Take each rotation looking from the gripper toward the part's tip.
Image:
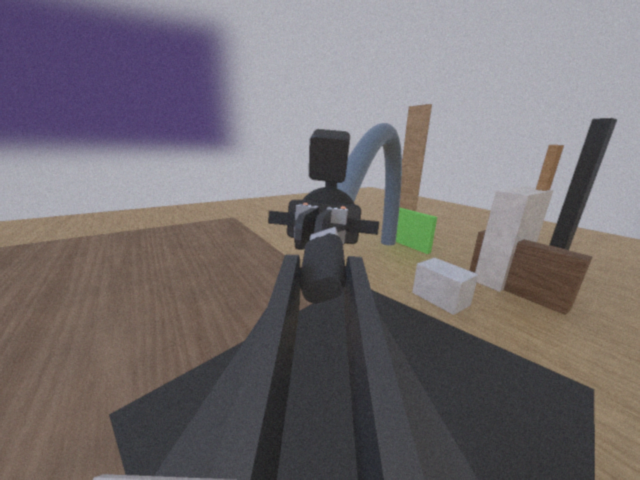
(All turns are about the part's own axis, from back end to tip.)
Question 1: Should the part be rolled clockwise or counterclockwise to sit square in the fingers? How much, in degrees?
clockwise, 21°
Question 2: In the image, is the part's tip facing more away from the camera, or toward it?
away
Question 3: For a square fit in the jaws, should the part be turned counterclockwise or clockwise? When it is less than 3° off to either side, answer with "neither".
clockwise
